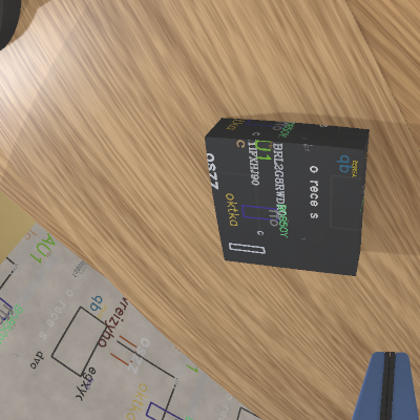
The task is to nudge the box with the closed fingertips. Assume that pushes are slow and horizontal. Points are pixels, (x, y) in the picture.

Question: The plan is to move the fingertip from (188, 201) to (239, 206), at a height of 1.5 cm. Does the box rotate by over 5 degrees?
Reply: No.
